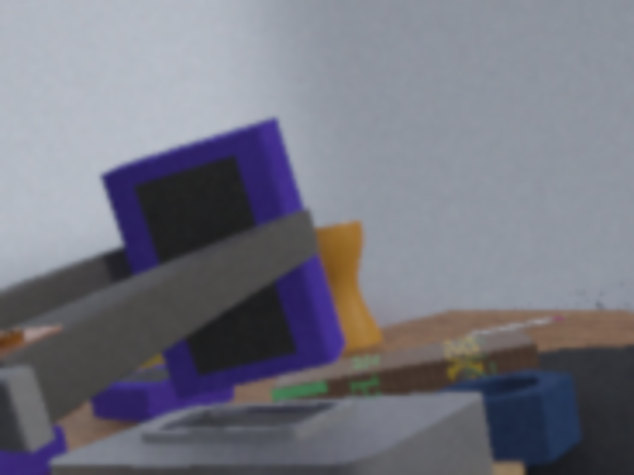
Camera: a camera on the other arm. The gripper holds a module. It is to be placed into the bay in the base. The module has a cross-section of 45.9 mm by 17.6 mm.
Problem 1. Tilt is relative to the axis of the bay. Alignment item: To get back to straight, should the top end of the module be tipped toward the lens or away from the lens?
The top end should be tipped 8.4° away from the lens.
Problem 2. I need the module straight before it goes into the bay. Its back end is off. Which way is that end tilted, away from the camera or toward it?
Toward the camera.
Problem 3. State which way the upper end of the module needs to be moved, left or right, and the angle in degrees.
Right, 7.4 degrees
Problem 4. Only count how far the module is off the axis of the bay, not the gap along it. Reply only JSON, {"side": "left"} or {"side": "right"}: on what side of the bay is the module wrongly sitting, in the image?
{"side": "right"}
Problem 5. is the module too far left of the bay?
no
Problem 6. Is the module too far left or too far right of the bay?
right
